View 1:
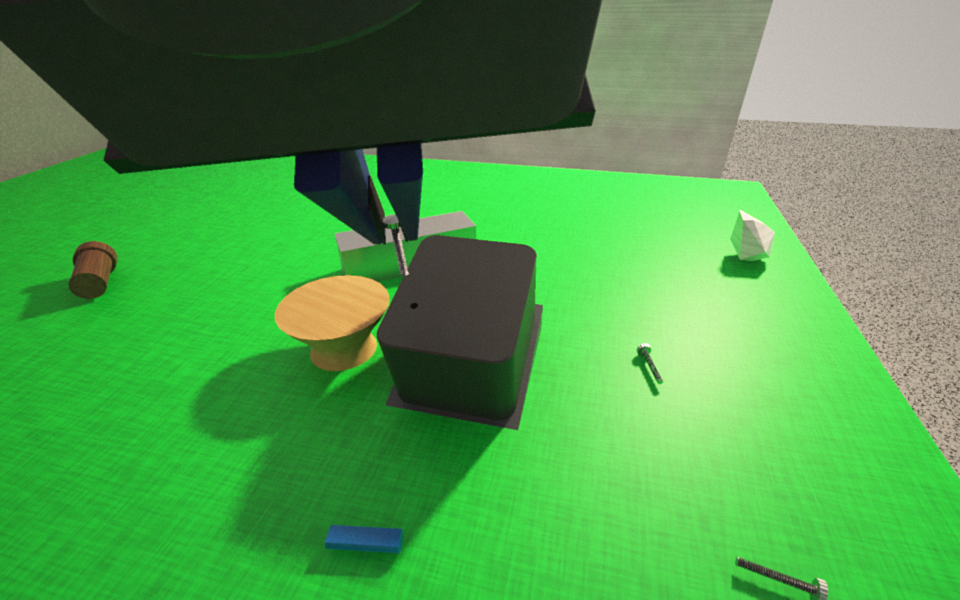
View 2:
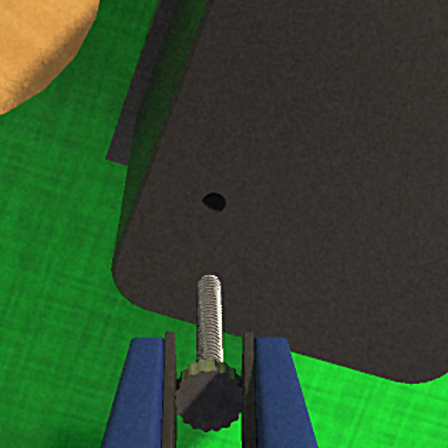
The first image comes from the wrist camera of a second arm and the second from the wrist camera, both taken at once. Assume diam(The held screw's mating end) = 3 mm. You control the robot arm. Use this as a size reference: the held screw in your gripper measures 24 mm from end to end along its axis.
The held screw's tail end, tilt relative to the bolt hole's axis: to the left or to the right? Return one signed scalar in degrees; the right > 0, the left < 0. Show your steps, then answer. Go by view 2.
Tip at [209, 284]
20 mm back along its center line: [209, 380]
If it were straight, that would be at [207, 403]
The difference has a component of 1.7 px to the right
At about 9.49 px/mm, that's 1.7 / 9.49 = 0.2 mm
Its tail end leans asin(0.2 / 20) = 1° that way, so its tip points to the left
So: 1

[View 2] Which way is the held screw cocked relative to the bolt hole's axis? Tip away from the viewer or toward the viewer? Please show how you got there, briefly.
If it were straight, the held screw would be seen about 37° from end-on
It's seen about 29° from end-on
Its tail end leans 37 - 29 = 8° toward the viewer, so its tip points away from the viewer
So: away
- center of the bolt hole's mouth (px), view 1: [414, 305]
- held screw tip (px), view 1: [404, 274]
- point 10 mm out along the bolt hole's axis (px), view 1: [409, 288]
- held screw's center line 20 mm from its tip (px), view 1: [394, 228]
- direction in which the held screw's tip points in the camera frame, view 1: [0.07, 0.77, 0.63]
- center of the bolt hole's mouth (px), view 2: [213, 203]
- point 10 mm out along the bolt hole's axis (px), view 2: [213, 244]
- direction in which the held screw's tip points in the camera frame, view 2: [0.00, -0.24, 0.97]
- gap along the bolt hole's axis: 18.3 mm
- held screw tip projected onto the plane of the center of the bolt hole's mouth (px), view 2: [210, 203]
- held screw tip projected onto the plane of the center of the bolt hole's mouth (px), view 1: [413, 306]

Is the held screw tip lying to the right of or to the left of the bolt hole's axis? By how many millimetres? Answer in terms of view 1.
left, 0.5 mm

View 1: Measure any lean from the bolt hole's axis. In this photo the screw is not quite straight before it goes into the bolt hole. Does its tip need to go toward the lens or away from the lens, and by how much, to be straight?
Away from the lens, 8°
